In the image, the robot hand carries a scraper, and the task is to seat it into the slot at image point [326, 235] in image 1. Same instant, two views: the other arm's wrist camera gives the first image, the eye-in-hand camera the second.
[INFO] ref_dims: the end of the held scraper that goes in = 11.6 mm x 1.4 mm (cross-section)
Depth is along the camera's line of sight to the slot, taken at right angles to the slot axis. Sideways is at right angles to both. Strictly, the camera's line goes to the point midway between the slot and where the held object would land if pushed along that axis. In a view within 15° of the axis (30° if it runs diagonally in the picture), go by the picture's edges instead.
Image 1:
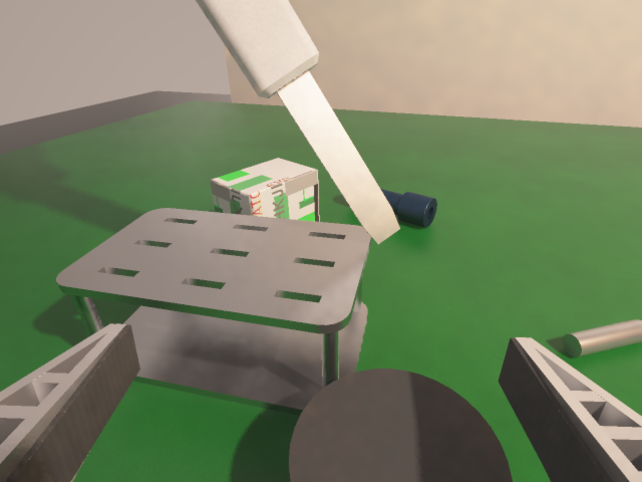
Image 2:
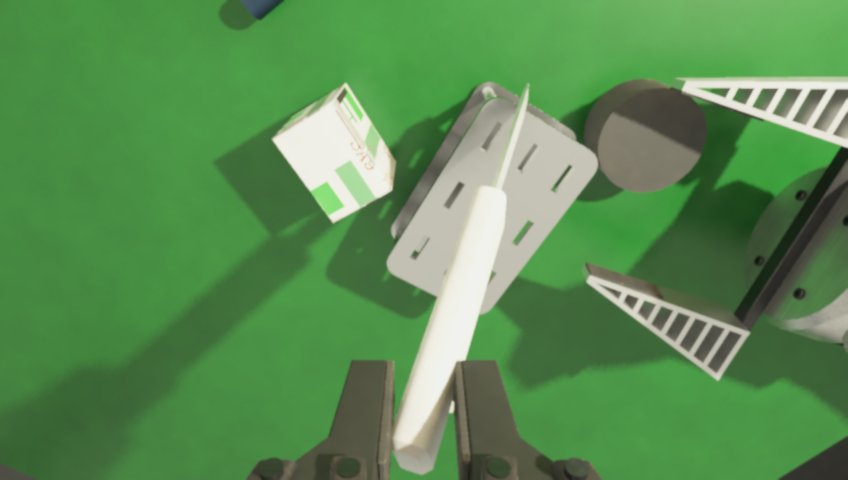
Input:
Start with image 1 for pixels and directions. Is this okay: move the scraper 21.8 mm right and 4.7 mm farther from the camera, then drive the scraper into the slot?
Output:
No. That move goes the wrong way. Swing the scraper's rear end 33° right and 8° closer to the camera, pivoting on its tip. Twist it 30° clockwise, as seen from its rear end. Shift the scraper 21.8 mm left and 4.7 mm farther from the camera. Then slide it straight in.
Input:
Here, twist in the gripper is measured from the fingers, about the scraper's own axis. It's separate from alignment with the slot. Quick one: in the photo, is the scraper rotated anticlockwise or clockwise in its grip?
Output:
It's rotated anticlockwise in its grip.
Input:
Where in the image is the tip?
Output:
(389, 236)
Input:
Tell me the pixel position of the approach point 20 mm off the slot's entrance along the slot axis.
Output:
(325, 183)
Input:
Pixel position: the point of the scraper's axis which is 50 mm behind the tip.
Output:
(308, 107)
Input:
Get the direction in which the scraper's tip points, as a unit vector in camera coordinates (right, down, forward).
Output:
[0.55, 0.80, 0.26]
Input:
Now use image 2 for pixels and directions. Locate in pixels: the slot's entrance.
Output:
(492, 137)
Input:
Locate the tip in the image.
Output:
(527, 92)
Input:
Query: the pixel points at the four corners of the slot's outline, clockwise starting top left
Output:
(497, 121), (504, 125), (486, 152), (479, 148)
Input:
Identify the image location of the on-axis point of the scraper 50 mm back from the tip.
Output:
(497, 185)
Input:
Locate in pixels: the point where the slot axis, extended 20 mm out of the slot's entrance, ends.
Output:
(498, 151)
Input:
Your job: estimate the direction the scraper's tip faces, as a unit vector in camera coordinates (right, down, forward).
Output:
[0.31, -0.78, 0.54]
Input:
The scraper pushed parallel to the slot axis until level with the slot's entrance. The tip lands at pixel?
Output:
(525, 91)
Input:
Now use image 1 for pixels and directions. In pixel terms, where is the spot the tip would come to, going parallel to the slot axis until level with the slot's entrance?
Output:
(388, 243)
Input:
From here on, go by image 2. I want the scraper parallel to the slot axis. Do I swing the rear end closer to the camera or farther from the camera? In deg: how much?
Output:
Closer, 14°
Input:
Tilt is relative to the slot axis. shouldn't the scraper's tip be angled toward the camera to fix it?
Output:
no
